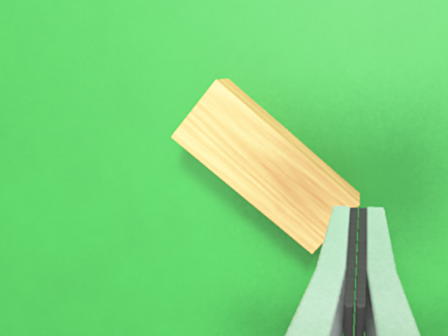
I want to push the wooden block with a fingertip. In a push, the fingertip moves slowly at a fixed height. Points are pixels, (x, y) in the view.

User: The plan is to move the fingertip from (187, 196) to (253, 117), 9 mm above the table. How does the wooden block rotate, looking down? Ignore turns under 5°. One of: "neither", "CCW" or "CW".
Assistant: CW
